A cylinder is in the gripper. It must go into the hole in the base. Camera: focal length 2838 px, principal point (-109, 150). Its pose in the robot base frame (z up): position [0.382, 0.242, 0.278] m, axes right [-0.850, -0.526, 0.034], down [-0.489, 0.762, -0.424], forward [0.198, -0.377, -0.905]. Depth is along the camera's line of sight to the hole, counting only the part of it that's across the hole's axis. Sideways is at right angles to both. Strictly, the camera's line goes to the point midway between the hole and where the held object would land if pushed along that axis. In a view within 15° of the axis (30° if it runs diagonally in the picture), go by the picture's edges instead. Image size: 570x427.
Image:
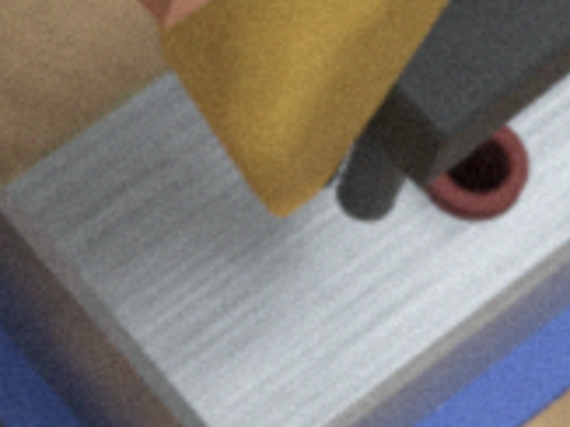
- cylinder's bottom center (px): (365, 194)
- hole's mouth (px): (476, 161)
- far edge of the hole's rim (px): (489, 134)
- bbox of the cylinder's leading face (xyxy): [335, 166, 395, 222]
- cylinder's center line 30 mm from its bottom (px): (427, 52)
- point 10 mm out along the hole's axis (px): (500, 116)
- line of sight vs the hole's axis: 28°
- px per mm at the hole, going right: 10.6
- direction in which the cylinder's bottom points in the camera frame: [-0.01, 0.40, 0.92]
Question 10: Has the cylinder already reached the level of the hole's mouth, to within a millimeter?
no
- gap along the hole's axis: 12.0 mm
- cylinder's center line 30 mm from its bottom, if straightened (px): (434, 42)
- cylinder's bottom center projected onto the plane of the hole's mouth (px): (342, 246)
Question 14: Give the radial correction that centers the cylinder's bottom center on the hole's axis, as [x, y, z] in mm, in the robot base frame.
[-6.8, -14.8, 0.0]
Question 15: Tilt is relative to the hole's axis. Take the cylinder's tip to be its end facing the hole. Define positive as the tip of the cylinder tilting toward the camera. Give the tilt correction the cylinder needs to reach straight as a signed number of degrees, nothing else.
2
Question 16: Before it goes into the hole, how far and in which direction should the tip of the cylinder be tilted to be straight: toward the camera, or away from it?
2° toward the camera
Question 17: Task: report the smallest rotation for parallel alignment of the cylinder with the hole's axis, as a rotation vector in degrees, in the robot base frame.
[2, 0, 0]
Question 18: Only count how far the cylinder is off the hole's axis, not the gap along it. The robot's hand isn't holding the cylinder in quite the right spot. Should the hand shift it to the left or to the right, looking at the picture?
It should shift it to the right.
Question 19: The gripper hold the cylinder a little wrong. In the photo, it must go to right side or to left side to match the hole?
Right side
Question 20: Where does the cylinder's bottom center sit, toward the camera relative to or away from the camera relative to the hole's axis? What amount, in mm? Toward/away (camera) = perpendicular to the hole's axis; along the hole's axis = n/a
toward, 14.3 mm
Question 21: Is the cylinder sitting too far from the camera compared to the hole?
No
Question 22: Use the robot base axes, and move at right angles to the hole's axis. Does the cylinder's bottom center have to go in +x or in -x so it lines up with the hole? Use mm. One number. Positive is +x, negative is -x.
-6.8
